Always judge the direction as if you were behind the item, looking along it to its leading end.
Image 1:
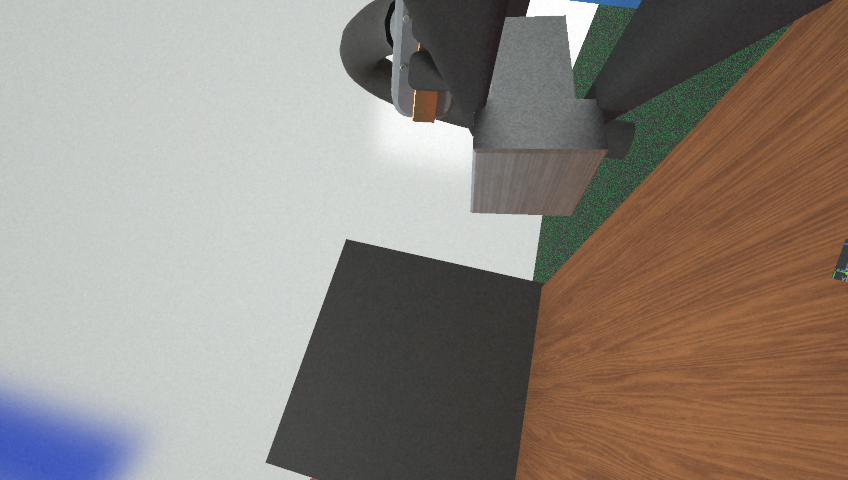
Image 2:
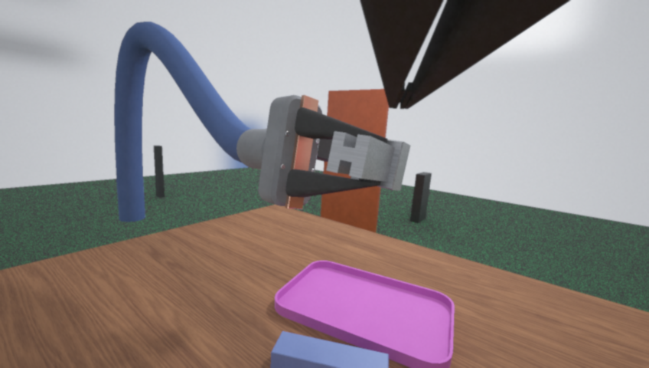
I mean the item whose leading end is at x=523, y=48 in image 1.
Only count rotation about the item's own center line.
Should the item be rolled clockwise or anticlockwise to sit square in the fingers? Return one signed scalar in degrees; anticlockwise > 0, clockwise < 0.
-3
